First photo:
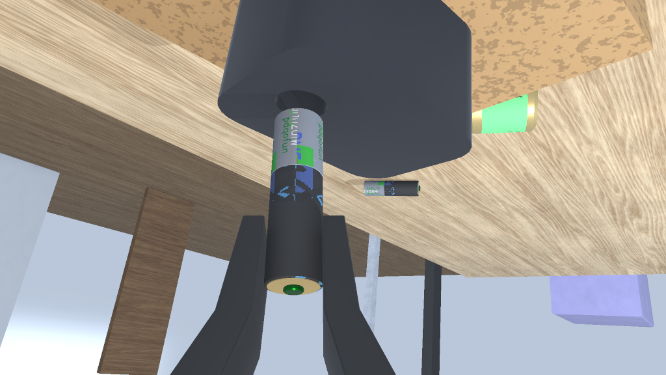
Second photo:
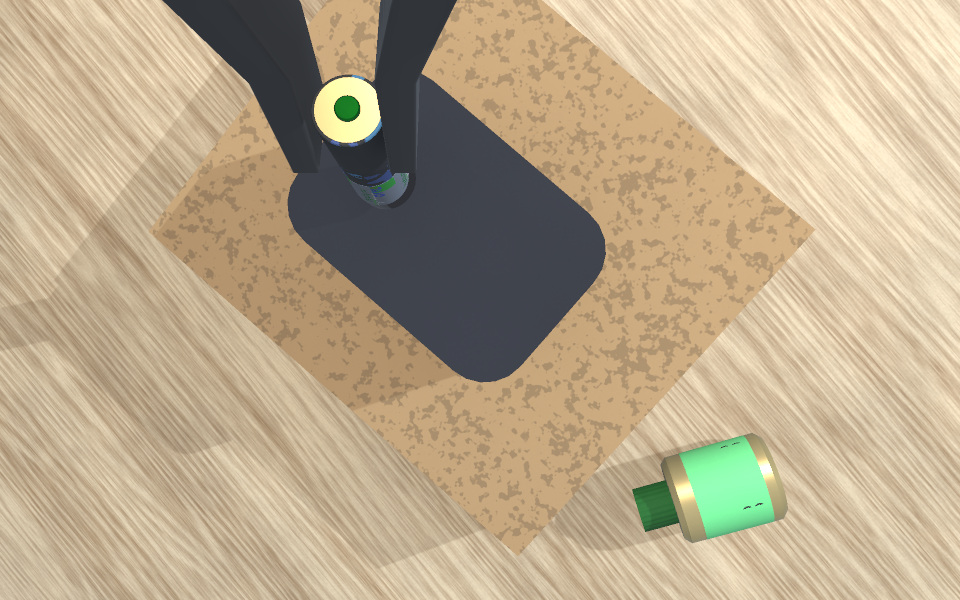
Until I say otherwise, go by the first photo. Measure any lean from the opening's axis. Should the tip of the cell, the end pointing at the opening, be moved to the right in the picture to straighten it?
Yes

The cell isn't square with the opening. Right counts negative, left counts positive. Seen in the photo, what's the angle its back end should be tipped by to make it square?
5°

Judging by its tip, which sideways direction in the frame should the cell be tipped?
Right

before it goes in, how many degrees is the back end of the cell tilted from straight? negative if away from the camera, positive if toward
+11°

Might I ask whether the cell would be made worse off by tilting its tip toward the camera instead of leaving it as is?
No
